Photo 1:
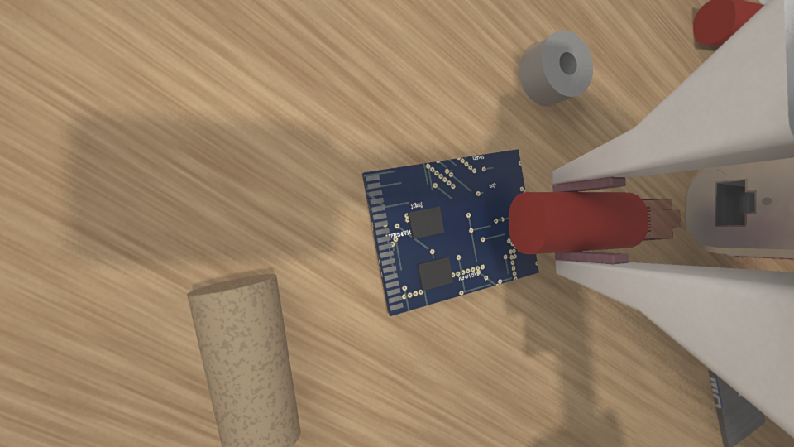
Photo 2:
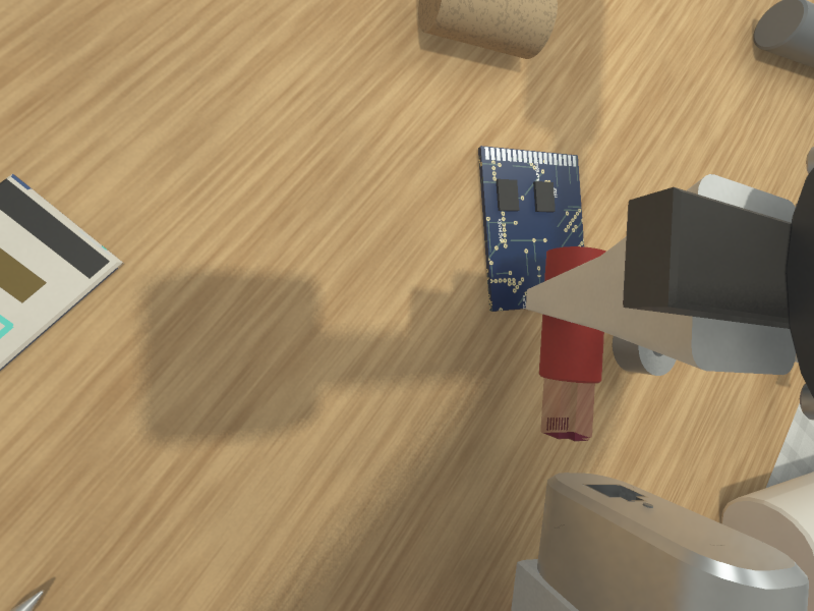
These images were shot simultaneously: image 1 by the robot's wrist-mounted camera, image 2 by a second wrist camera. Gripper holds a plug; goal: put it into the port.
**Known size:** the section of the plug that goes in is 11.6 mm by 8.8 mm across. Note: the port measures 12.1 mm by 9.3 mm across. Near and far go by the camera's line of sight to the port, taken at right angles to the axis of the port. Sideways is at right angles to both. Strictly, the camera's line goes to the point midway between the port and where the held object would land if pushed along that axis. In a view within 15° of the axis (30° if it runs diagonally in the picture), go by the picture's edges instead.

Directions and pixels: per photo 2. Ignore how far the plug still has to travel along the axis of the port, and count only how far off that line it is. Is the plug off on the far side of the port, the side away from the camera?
Yes

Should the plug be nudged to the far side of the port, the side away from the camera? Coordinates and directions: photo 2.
No

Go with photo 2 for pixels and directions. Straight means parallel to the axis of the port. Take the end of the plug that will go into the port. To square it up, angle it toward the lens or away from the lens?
Toward the lens

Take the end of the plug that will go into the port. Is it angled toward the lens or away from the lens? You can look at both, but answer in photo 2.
Away from the lens

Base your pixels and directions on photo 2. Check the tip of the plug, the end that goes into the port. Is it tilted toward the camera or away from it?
Away from it

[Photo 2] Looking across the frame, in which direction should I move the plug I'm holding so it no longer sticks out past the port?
To the right.

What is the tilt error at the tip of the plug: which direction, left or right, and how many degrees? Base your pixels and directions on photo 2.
Right, 3°

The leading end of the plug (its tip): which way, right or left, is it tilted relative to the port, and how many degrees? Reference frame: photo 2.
Right, 3°
